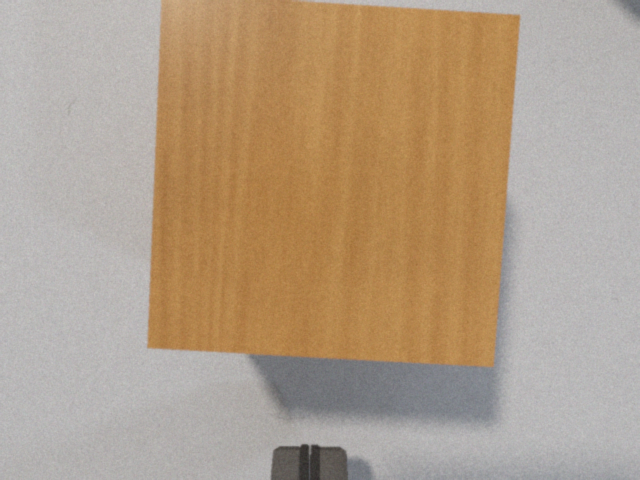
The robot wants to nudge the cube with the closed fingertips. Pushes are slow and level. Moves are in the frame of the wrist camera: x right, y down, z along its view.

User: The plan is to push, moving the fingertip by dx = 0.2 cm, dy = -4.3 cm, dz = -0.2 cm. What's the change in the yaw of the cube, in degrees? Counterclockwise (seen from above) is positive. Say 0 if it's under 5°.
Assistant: 0

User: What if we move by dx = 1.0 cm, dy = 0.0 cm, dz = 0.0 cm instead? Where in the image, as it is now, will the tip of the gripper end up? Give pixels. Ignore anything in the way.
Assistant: (360, 457)

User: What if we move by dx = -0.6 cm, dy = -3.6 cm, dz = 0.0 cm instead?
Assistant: (279, 282)

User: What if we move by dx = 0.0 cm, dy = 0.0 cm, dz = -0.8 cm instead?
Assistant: (308, 473)

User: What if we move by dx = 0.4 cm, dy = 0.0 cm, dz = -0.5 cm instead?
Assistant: (330, 468)

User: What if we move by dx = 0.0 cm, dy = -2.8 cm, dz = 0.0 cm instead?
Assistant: (309, 322)
